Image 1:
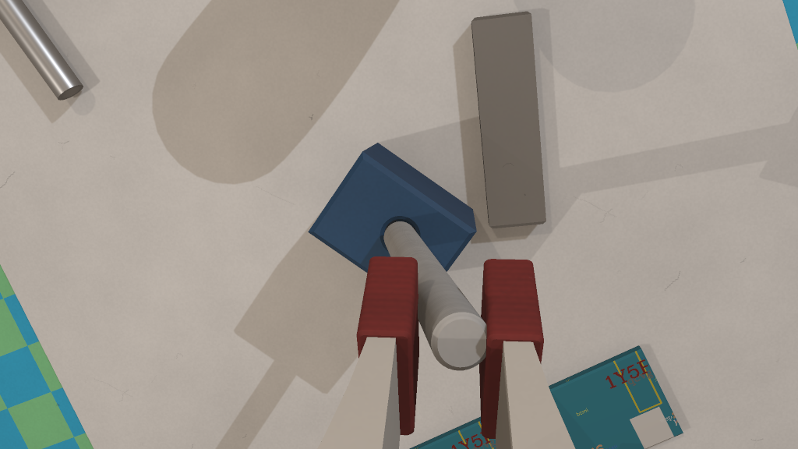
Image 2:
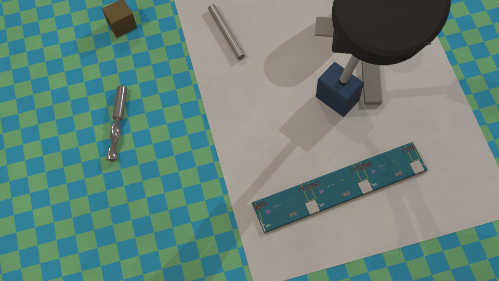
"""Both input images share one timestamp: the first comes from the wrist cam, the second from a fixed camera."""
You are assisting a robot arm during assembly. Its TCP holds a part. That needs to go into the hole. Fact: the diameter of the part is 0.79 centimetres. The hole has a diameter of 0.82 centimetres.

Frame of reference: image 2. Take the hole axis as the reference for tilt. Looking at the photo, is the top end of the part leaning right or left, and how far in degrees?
Right, 10°

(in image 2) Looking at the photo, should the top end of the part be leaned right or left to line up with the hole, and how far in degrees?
Left, 10°

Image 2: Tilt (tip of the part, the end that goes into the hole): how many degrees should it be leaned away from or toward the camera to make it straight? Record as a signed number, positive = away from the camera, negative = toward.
3°

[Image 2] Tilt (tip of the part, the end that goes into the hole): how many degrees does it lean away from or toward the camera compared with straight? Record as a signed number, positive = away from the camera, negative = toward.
-3°
